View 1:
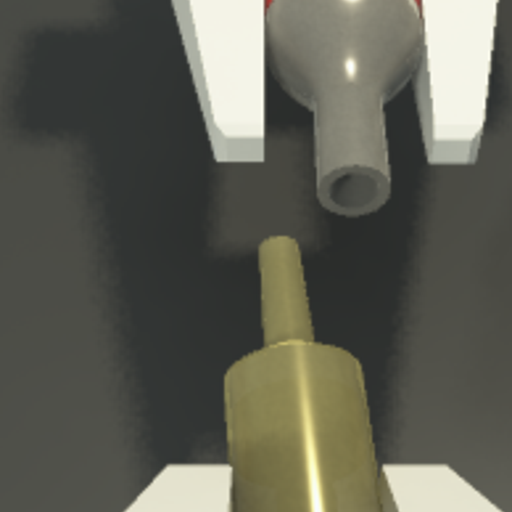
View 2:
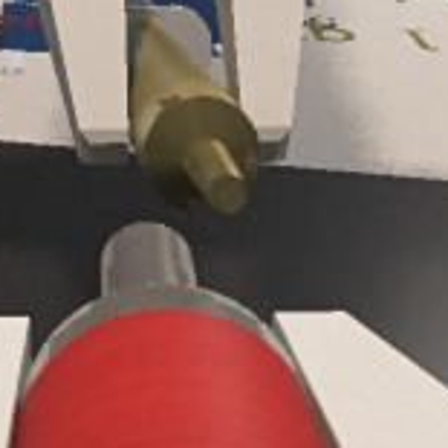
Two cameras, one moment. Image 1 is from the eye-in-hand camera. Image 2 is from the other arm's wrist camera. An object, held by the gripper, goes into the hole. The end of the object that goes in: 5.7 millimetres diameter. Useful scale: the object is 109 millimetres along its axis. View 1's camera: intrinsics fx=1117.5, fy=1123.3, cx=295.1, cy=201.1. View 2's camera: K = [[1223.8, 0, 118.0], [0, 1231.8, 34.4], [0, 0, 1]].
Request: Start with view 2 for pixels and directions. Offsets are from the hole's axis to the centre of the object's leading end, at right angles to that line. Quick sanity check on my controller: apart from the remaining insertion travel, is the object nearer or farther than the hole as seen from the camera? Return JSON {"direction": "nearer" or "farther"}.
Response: {"direction": "nearer"}

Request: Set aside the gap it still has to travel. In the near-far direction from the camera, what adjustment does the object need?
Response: Move it farther from the camera.

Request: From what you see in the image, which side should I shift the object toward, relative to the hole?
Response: The left

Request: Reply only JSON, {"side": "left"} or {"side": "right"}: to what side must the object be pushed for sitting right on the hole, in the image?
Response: {"side": "left"}

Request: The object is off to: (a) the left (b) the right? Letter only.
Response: b

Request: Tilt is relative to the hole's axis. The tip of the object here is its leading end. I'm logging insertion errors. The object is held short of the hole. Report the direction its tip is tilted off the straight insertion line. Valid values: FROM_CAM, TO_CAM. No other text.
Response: TO_CAM

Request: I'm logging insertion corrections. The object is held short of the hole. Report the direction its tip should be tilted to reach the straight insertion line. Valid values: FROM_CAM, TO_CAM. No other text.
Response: FROM_CAM

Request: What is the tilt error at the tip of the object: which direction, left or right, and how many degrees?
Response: Right, 6°

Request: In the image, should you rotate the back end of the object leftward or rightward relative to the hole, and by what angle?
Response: Rightward, 6°
